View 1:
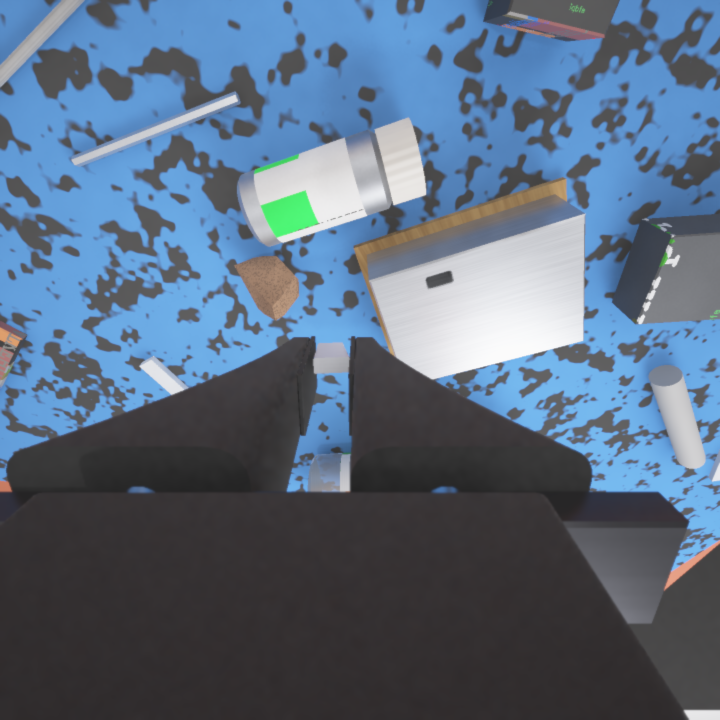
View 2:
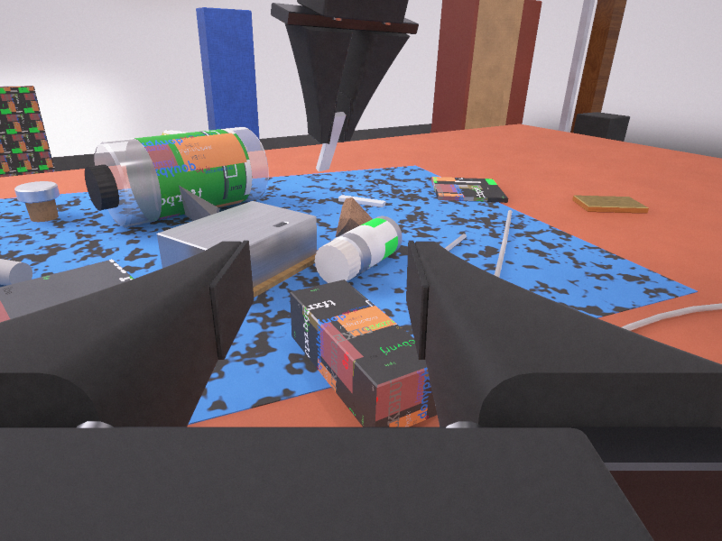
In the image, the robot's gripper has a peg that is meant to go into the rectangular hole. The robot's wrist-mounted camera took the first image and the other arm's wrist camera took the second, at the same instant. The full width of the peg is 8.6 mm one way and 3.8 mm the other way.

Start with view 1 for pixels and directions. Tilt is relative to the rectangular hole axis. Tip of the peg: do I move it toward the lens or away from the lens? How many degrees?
Toward the lens, 29°
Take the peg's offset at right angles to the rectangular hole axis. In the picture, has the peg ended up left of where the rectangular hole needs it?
Yes
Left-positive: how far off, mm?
42.4 mm
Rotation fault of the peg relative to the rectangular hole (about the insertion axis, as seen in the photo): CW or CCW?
CW
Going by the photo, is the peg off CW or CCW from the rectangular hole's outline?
It's off 18° CW.
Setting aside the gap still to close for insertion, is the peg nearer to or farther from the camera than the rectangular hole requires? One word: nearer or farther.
farther
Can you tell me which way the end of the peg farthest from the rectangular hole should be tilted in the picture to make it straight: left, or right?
Left
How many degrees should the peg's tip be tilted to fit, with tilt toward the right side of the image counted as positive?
8°
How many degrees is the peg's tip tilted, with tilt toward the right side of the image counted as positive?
-8°
